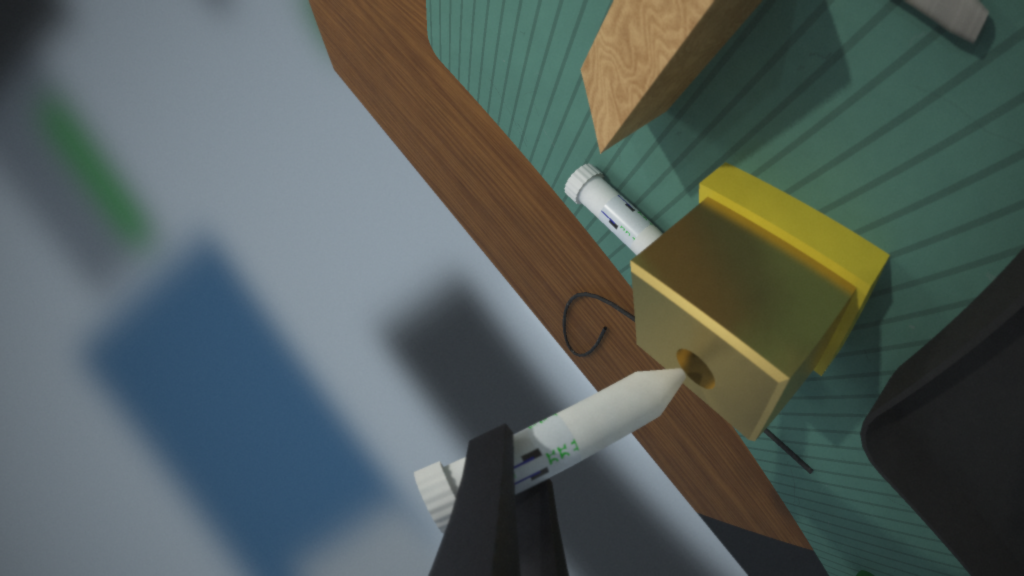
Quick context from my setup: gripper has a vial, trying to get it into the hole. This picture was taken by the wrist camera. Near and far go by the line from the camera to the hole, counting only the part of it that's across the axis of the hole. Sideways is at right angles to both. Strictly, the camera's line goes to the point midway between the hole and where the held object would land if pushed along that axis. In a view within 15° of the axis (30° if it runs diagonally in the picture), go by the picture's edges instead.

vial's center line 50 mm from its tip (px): (554, 444)
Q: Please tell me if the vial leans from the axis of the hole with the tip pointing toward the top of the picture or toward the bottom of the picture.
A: down
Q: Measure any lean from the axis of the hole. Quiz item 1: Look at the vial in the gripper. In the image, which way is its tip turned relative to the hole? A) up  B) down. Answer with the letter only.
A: B
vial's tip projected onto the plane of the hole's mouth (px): (688, 367)
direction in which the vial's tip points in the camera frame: [0.89, -0.38, 0.24]
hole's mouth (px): (695, 369)
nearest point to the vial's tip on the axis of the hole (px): (688, 375)
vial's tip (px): (681, 373)
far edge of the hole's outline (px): (688, 376)
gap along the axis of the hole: 3.4 mm
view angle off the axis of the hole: 66°
